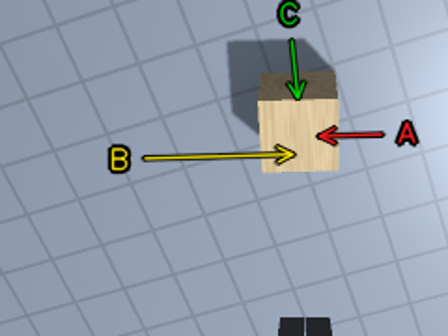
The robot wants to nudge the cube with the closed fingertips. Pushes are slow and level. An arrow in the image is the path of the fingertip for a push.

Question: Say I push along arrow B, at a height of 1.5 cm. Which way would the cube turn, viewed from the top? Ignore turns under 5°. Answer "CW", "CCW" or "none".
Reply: CCW
